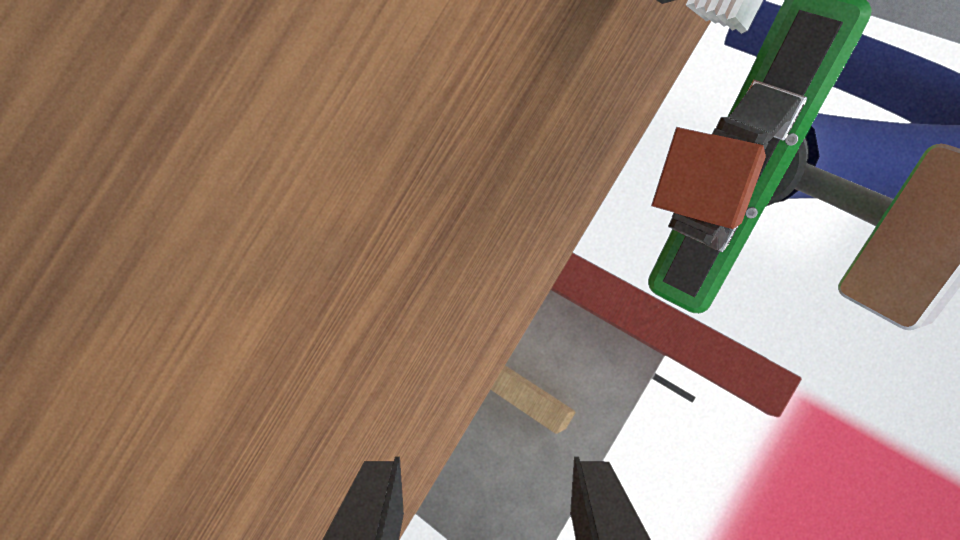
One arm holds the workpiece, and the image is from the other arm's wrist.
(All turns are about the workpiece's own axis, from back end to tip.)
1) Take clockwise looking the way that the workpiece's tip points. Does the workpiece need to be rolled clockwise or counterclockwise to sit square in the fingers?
Counterclockwise
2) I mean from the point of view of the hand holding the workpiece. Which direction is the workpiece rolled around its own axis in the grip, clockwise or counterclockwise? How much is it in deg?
Clockwise, 9°
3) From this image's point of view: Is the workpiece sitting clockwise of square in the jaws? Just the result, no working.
No
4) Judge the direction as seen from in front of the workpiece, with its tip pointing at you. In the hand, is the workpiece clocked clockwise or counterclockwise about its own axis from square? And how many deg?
Counterclockwise, 9°
